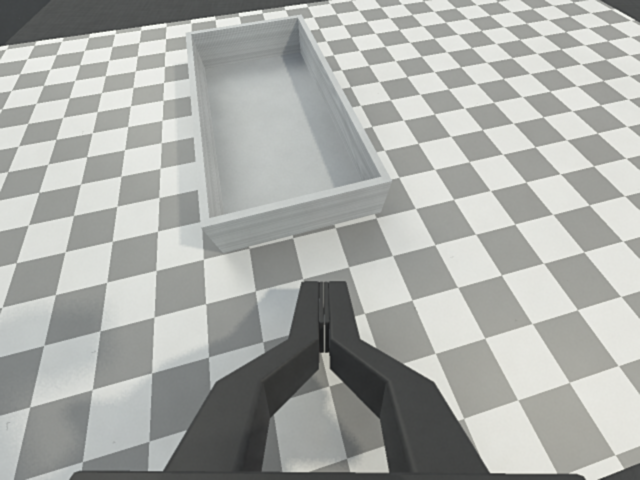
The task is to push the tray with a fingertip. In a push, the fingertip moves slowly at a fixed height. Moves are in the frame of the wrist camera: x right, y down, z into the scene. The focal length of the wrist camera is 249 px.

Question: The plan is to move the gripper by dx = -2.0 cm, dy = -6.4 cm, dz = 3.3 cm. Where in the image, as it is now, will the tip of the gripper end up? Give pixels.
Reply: (287, 170)

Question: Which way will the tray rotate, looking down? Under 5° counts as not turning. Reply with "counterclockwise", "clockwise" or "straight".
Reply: straight
